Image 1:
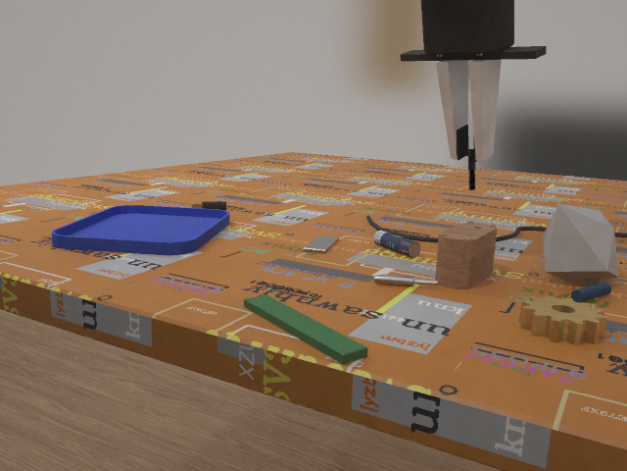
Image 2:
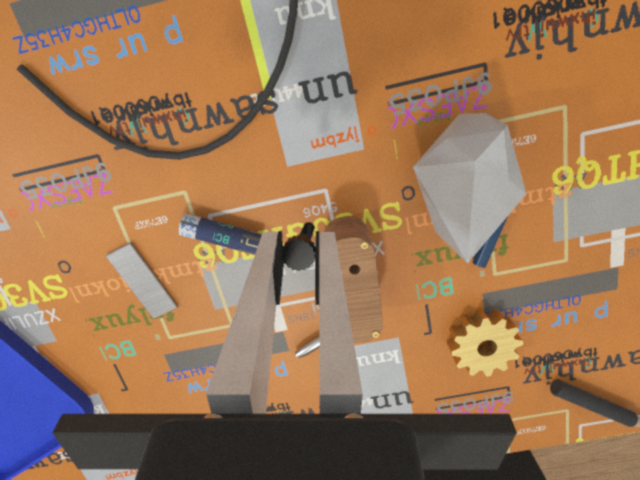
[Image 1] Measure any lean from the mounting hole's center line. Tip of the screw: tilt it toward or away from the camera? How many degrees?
Away, 3°

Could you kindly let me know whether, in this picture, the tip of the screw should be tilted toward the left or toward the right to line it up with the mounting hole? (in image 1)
The tip should be tilted toward the left.

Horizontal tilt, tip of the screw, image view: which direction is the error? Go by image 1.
Right

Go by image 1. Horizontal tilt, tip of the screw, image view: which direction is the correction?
Left

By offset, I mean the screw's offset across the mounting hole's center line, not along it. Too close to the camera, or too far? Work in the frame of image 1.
Too far.

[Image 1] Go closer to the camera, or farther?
Closer.

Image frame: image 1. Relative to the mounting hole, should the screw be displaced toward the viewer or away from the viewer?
Toward the viewer

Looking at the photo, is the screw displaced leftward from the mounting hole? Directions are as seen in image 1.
Yes

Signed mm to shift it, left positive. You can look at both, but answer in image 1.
-7 mm

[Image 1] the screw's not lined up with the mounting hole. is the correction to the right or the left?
to the right
